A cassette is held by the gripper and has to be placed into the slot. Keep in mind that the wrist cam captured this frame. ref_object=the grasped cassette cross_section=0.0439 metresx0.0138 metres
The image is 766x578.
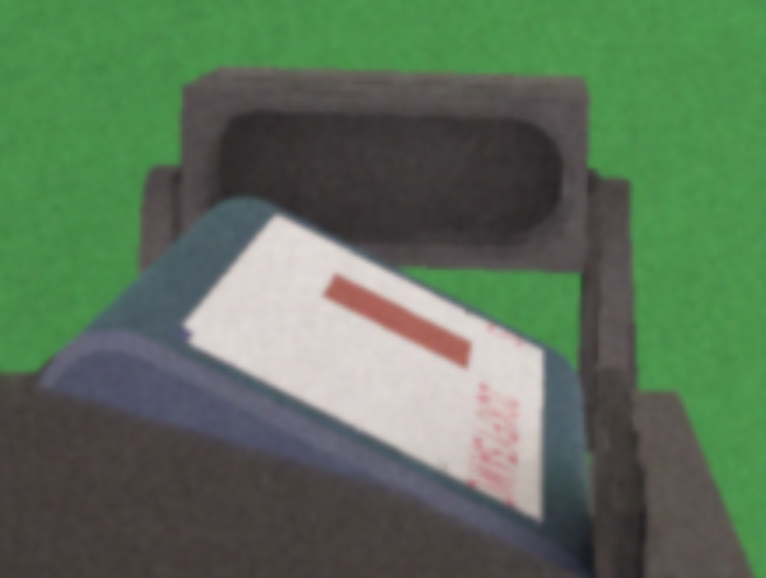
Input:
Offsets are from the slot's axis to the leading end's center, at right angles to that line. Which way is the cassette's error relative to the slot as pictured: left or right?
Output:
Right

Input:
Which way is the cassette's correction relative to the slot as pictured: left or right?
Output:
Left

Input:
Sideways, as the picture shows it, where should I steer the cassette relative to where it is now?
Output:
Further left

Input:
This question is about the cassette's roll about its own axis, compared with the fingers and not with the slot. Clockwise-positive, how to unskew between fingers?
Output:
-25.8°

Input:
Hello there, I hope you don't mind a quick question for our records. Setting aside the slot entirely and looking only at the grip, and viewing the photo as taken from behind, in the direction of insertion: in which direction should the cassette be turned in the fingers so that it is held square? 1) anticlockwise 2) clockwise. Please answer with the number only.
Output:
1

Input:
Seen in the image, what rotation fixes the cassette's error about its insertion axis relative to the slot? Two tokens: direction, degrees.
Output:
anticlockwise 25.8

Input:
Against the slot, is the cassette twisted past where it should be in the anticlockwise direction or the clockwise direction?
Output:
clockwise

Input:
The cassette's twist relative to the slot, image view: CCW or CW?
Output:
CW

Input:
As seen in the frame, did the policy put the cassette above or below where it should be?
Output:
Below

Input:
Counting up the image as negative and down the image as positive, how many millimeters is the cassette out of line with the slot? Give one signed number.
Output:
+8.2 mm
